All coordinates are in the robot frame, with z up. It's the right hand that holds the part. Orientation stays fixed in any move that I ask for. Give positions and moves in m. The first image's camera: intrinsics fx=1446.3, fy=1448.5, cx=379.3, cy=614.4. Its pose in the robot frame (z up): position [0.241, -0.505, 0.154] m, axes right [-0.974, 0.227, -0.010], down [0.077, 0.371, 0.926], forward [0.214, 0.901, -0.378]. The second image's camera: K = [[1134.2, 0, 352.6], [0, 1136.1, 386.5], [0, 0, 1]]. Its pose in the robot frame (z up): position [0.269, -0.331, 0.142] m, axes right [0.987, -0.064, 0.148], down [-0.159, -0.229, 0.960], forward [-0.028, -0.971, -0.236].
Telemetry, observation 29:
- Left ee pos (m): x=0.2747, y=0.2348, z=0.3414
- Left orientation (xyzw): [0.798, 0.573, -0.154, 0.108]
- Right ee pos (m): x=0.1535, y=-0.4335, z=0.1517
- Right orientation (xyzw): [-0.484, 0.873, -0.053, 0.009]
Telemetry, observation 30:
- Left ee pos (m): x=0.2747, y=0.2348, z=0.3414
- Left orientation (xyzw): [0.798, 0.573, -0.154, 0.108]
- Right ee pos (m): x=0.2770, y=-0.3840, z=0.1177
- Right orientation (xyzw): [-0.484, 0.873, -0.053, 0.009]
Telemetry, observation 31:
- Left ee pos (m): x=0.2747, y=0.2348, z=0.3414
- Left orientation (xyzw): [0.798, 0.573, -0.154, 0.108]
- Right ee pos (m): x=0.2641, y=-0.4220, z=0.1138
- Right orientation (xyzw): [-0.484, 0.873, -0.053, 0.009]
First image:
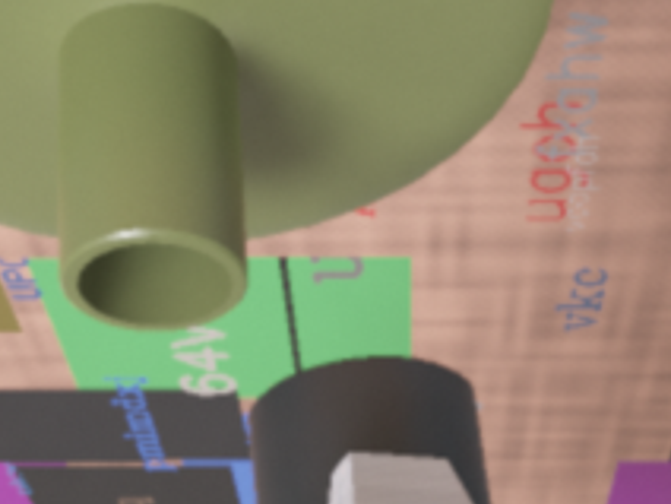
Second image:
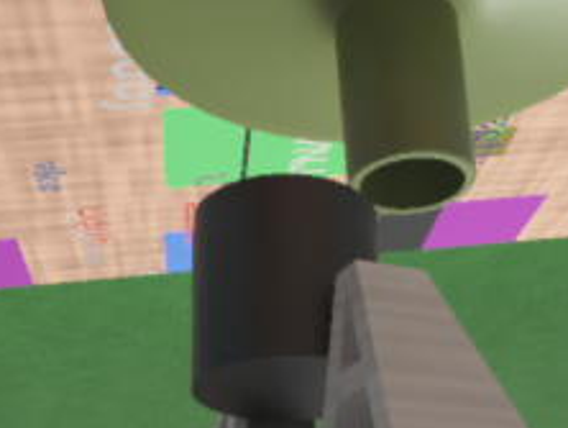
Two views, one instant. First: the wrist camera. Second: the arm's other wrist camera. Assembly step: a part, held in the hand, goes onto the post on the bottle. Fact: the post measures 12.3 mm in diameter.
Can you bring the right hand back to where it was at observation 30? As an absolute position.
x=0.2770, y=-0.3840, z=0.1177
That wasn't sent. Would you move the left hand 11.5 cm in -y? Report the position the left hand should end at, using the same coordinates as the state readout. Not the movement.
x=0.2747, y=0.1198, z=0.3414
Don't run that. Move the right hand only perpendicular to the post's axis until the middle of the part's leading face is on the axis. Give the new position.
x=0.2753, y=-0.4308, z=0.1153
